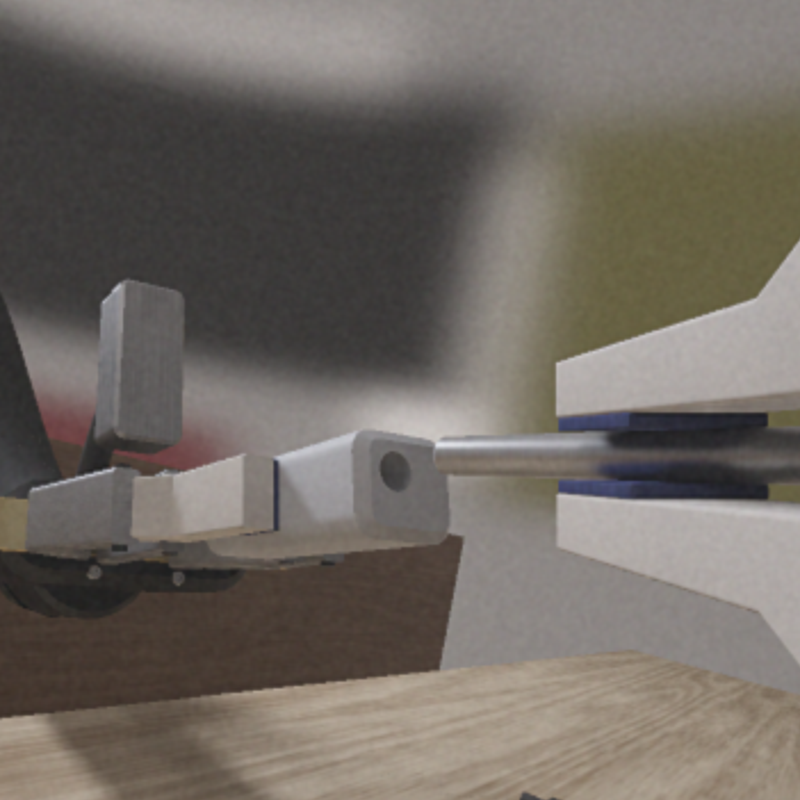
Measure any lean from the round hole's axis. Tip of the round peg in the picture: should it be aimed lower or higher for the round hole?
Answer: lower

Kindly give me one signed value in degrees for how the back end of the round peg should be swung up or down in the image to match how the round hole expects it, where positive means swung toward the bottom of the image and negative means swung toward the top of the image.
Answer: -11°

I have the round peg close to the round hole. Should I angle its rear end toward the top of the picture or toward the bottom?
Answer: Top

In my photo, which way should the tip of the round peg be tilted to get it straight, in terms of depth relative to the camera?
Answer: Away from the camera

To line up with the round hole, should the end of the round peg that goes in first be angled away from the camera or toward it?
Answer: away

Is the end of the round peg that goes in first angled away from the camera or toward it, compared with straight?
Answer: toward

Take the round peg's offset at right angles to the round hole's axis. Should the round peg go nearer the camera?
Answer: No

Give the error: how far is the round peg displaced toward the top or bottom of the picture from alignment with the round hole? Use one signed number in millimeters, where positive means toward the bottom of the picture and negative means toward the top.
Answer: -0.9 mm

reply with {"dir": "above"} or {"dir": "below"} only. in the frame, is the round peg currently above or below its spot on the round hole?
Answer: {"dir": "above"}
